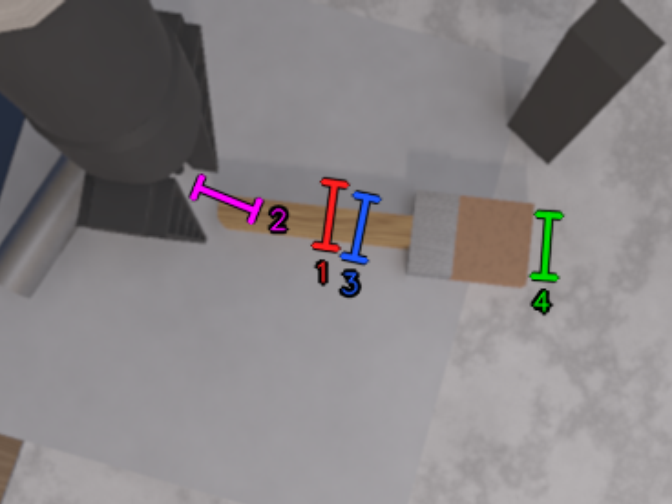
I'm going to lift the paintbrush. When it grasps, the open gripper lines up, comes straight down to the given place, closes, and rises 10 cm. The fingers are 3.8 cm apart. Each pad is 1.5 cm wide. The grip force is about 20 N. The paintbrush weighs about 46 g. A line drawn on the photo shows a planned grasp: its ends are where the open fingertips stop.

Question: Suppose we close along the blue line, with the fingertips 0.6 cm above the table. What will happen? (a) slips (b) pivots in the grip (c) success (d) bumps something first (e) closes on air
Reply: c
